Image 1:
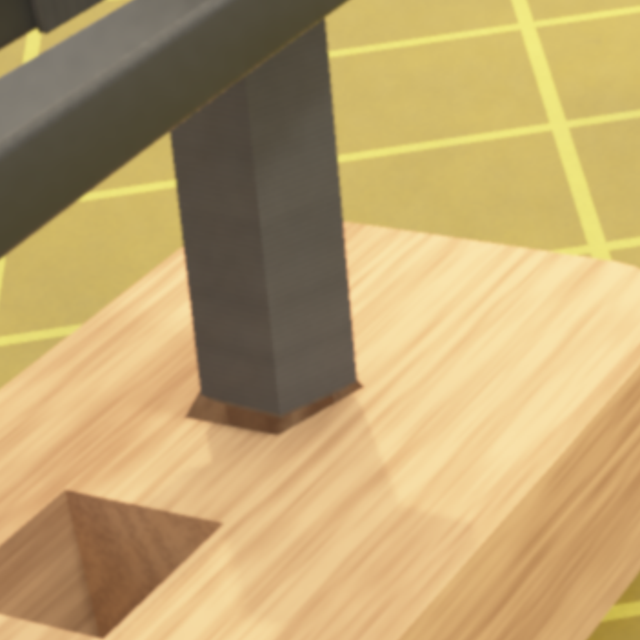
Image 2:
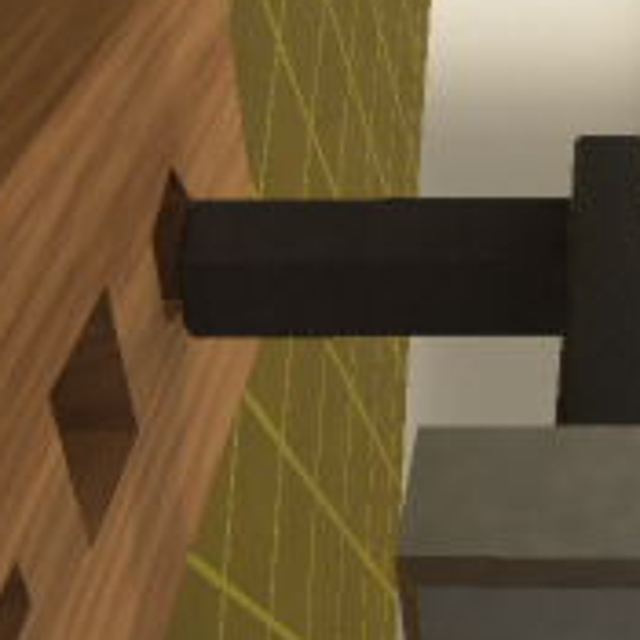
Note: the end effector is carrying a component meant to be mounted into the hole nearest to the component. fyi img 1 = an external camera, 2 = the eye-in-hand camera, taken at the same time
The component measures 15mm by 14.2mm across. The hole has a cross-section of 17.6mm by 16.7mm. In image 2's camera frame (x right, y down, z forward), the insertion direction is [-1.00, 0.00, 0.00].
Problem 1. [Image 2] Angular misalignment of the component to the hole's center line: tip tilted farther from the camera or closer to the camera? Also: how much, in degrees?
4° closer
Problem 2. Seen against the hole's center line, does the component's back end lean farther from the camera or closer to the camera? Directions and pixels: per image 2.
Farther
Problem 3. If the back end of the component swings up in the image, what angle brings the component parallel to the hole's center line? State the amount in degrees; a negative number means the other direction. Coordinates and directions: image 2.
0
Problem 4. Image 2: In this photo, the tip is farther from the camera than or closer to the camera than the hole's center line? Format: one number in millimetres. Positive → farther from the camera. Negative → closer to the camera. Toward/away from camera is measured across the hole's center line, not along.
-0.2
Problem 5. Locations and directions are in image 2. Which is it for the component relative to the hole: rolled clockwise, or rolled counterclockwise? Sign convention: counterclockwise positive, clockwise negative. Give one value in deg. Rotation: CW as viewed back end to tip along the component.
-2
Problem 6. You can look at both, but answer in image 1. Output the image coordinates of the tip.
(280, 385)
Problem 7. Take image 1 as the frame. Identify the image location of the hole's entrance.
(273, 387)
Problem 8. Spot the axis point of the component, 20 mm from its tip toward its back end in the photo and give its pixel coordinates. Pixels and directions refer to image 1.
(260, 197)
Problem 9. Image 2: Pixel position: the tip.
(188, 270)
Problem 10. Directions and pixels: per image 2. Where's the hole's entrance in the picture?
(176, 247)
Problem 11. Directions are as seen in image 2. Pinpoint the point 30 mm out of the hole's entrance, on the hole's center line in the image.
(444, 247)
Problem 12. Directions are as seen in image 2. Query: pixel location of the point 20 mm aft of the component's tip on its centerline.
(367, 269)
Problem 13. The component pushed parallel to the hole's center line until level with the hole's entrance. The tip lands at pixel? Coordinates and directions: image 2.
(175, 270)
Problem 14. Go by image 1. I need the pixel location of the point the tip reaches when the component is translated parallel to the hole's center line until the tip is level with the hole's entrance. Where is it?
(282, 398)
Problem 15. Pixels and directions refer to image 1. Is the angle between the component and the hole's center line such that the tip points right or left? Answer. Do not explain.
Left
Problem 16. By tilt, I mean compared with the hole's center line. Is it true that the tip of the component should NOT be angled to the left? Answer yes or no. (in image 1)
yes
